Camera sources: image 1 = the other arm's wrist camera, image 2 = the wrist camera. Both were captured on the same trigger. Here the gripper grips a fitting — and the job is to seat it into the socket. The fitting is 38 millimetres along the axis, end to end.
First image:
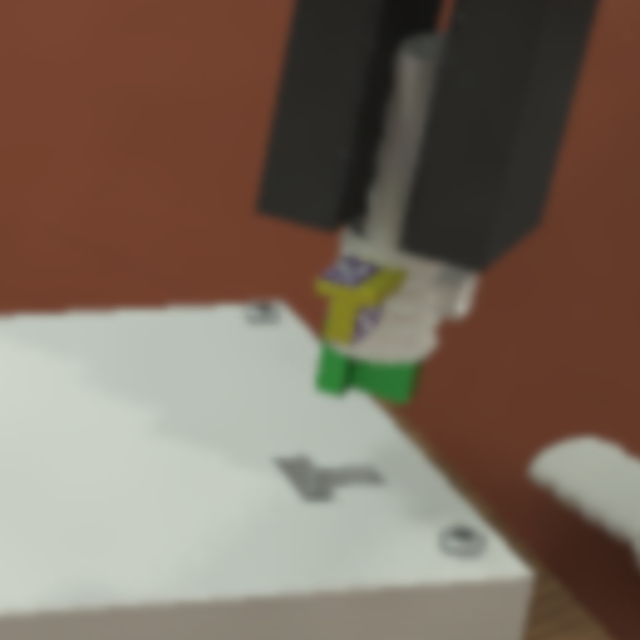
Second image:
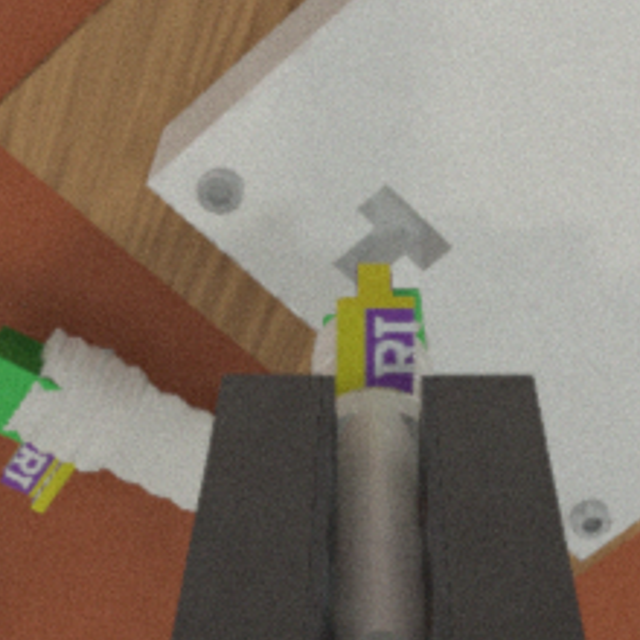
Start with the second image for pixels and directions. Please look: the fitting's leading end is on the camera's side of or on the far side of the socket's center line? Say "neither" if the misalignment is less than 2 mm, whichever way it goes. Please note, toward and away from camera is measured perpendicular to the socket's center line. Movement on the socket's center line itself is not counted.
Far side
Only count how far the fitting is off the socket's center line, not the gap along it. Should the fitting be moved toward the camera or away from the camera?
toward the camera
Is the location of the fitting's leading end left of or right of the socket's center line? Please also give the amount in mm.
1.9 mm left
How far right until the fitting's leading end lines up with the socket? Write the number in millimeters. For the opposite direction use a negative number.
1.9
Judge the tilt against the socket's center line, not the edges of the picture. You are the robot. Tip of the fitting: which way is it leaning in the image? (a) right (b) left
a
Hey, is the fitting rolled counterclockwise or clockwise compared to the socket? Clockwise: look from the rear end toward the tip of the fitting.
Clockwise
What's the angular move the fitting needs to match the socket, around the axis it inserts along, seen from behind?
43 degrees counterclockwise
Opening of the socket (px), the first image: [333, 476]
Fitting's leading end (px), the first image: [370, 388]
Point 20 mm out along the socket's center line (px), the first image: [358, 309]
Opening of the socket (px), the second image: [383, 246]
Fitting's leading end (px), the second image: [371, 327]
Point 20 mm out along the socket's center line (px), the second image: [396, 369]
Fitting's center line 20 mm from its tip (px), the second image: [375, 486]
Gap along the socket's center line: 10.2 mm
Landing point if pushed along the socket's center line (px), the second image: [367, 268]
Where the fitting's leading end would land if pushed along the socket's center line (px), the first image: [357, 472]
